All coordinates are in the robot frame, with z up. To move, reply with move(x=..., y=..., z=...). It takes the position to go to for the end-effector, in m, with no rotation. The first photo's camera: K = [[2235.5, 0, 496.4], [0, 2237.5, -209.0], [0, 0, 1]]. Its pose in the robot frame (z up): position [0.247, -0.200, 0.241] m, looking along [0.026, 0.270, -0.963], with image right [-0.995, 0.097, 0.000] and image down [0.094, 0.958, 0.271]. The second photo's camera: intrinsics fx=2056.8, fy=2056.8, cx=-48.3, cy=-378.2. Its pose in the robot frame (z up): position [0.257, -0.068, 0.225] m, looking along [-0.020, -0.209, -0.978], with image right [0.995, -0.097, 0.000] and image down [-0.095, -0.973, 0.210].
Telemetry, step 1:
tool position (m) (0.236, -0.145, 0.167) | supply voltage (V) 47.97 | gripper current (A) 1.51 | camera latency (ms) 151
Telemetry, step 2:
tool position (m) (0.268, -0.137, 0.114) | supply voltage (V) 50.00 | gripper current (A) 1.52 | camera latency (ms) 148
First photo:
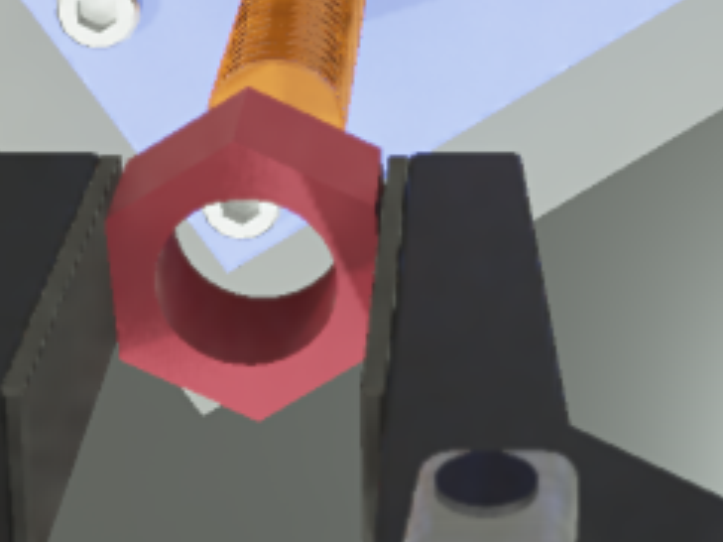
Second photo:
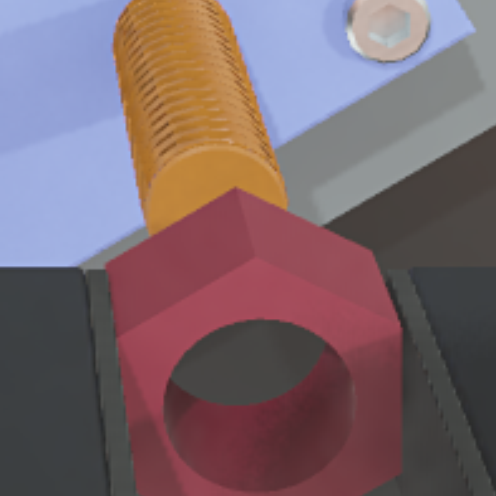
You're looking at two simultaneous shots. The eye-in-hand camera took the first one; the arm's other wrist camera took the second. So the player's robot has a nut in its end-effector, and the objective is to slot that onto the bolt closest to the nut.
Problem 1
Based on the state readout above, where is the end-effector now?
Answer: (0.268, -0.137, 0.114)
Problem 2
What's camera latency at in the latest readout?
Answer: 148 ms
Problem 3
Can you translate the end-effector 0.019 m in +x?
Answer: move(x=0.287, y=-0.137, z=0.114)
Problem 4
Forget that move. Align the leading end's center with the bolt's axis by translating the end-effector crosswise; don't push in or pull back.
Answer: move(x=0.268, y=-0.137, z=0.114)
